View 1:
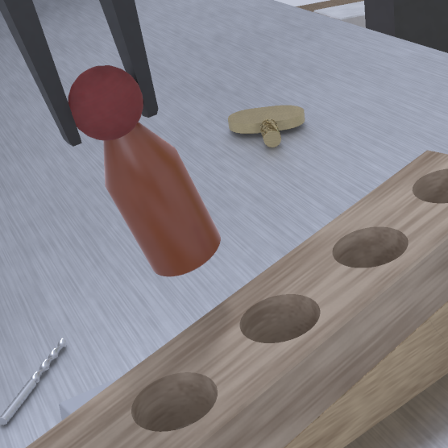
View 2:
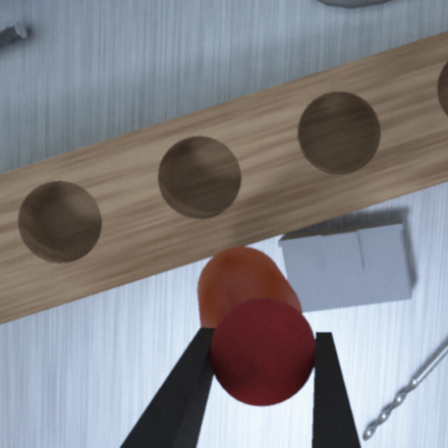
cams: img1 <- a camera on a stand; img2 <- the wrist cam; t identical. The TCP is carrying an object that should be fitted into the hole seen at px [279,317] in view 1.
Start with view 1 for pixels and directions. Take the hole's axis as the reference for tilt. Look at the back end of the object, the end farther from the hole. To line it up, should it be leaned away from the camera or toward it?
Away
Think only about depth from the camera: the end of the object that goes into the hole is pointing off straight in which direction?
Away from the camera
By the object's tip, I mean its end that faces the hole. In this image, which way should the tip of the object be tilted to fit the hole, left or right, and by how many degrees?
Left, 10.3 degrees
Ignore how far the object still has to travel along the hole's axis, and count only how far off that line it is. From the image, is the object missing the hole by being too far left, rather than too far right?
Yes
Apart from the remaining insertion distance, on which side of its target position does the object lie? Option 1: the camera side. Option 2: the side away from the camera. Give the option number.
2
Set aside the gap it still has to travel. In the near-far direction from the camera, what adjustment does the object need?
Move it nearer the camera.
